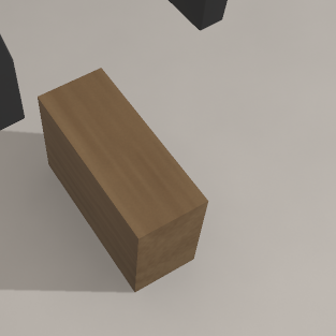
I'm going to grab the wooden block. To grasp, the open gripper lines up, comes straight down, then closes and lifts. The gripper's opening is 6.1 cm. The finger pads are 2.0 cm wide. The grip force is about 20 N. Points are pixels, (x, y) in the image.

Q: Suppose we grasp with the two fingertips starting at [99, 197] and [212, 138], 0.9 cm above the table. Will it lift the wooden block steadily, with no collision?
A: No
